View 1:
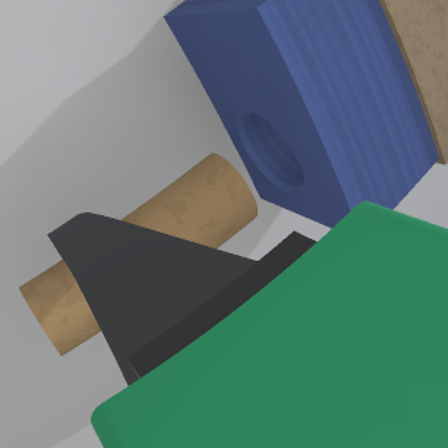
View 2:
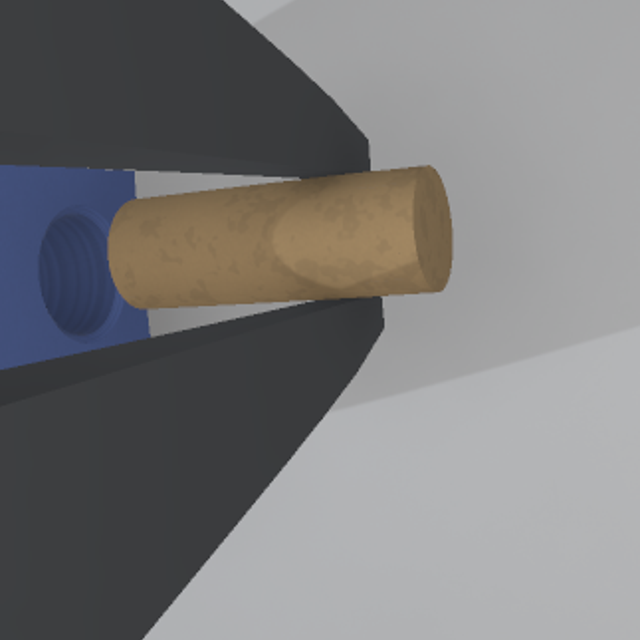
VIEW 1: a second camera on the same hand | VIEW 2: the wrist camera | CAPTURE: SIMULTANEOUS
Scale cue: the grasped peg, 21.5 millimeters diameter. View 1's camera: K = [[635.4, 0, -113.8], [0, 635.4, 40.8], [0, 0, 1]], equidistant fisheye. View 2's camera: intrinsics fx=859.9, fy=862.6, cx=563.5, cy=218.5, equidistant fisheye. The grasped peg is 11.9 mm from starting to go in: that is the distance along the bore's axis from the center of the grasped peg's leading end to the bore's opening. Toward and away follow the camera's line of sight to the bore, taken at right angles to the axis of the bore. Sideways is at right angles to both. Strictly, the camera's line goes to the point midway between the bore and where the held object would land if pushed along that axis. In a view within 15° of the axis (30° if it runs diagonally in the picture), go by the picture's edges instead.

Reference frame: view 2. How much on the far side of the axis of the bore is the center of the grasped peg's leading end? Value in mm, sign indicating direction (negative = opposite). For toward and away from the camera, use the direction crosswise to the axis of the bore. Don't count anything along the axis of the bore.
+4

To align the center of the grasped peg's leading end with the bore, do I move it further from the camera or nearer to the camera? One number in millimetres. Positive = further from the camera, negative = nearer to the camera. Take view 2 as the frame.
-4

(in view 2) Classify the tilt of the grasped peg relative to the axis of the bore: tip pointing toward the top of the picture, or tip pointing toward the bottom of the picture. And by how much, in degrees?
Up, 1°
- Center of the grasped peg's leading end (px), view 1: (232, 186)
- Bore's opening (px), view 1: (269, 153)
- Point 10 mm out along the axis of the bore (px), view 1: (242, 176)
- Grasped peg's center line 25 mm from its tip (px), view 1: (158, 242)
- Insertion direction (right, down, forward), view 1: [0.83, -0.55, 0.00]
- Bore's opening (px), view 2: (84, 273)
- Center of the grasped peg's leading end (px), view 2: (141, 254)
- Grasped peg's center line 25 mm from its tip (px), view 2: (248, 244)
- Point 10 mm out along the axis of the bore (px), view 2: (121, 270)
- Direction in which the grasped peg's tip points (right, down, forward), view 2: [-0.98, 0.08, 0.16]
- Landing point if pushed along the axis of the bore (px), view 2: (97, 258)
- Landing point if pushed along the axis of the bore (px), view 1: (264, 159)

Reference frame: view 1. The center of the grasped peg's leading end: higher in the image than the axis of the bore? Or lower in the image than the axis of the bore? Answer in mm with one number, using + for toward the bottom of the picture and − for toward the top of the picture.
0
